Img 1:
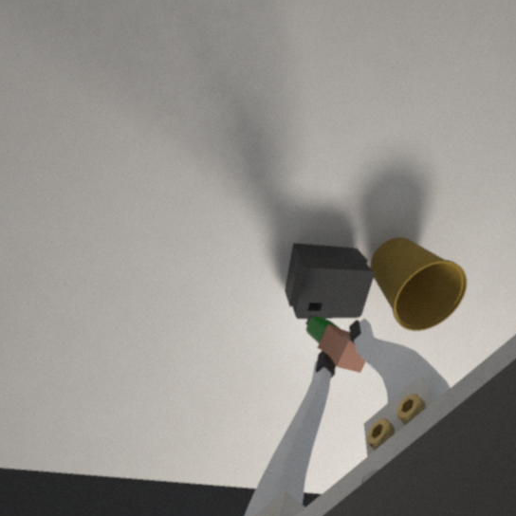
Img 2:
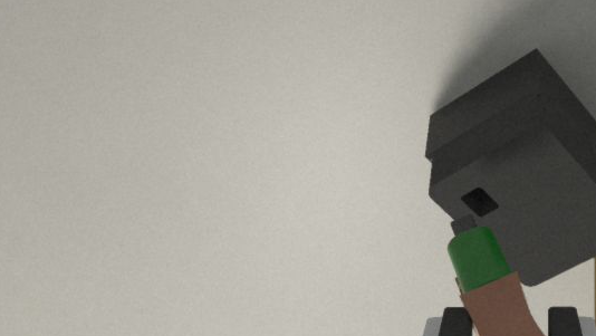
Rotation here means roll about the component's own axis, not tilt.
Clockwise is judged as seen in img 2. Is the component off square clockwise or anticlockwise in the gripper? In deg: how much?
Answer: anticlockwise, 13 degrees
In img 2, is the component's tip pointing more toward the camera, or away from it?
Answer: away
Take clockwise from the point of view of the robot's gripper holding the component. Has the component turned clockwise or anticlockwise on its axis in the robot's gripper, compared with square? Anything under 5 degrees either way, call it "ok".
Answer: anticlockwise
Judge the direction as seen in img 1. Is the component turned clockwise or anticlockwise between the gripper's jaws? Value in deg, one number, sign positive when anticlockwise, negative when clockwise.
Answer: +13
